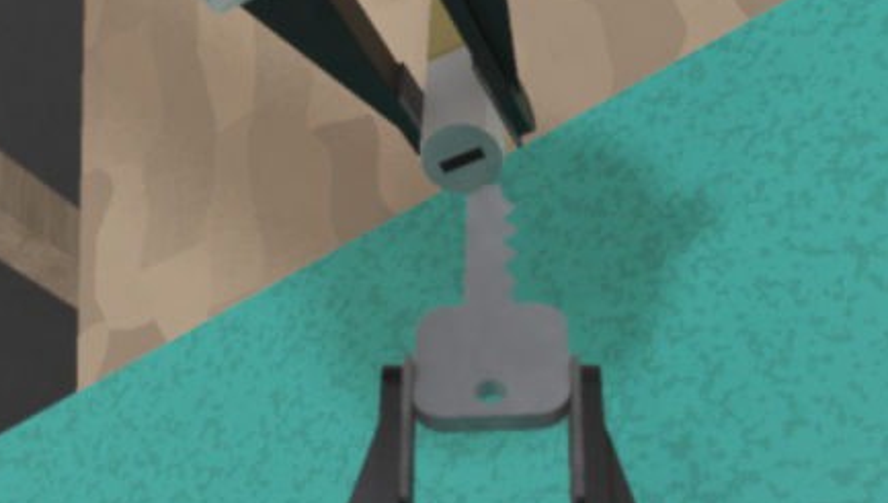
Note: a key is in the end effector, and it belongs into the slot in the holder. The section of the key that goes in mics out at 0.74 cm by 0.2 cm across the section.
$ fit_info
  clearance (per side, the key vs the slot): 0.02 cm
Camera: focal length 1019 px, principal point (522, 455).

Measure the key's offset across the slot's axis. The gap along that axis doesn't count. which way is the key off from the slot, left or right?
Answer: right

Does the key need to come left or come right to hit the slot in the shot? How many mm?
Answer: Left, 5 mm

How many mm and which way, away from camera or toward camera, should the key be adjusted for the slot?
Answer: 6 mm away from the camera.

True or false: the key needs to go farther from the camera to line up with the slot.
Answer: True

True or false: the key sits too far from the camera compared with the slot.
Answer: False

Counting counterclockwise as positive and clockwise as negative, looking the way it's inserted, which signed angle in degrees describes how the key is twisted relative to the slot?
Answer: -22°

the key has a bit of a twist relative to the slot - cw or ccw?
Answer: cw
